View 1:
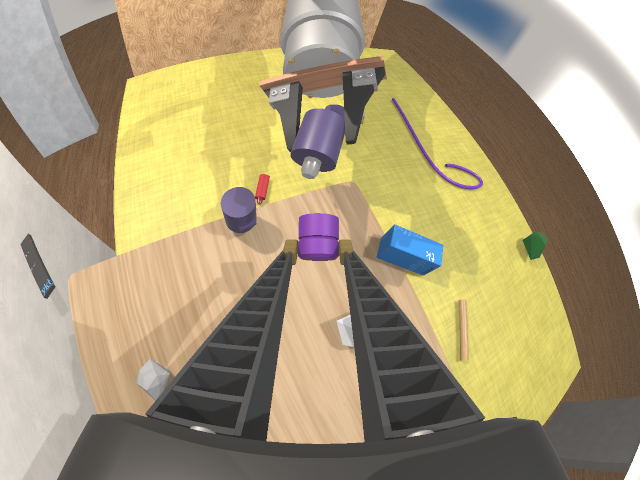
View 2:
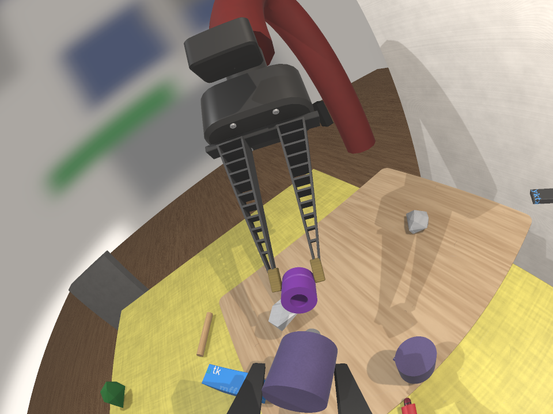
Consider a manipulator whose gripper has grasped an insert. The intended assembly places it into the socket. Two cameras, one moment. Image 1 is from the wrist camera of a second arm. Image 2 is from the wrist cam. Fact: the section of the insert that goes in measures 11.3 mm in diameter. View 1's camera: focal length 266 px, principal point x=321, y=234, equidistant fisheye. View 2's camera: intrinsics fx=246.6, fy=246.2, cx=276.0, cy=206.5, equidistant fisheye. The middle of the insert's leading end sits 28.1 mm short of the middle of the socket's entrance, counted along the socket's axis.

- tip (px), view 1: x=308, y=176
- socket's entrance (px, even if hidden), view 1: x=318, y=218
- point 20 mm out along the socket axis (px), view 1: x=319, y=187
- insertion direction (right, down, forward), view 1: [-0.01, 0.98, -0.20]
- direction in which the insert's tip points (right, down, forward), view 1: [-0.26, 0.95, -0.17]
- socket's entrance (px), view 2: x=299, y=300
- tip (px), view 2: x=313, y=333
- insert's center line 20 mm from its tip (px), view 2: x=305, y=362
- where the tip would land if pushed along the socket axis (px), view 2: x=310, y=300
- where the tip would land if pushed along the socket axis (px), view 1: x=306, y=219

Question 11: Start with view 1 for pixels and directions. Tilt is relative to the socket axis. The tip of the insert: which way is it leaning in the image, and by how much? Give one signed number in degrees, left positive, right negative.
14°

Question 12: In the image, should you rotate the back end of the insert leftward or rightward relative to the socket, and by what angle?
Leftward, 14°

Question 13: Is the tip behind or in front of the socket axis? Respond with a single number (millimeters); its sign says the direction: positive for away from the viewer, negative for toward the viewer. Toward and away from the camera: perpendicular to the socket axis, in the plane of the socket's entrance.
2

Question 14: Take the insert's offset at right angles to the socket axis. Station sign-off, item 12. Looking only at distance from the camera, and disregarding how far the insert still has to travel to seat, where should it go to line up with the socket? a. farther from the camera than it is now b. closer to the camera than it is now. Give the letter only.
b

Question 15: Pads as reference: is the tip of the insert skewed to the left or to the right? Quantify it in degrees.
14 degrees left

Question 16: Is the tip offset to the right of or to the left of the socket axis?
left

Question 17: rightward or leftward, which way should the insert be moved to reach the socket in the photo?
rightward
